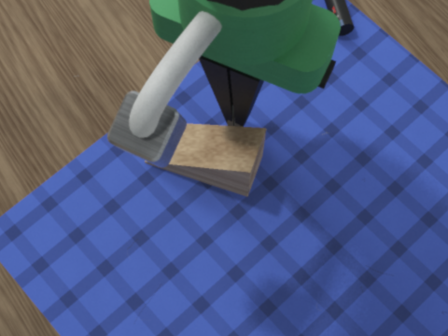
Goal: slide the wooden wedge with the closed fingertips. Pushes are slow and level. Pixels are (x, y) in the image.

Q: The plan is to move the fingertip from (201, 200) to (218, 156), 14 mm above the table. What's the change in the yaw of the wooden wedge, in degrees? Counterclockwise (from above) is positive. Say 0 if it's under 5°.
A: 0
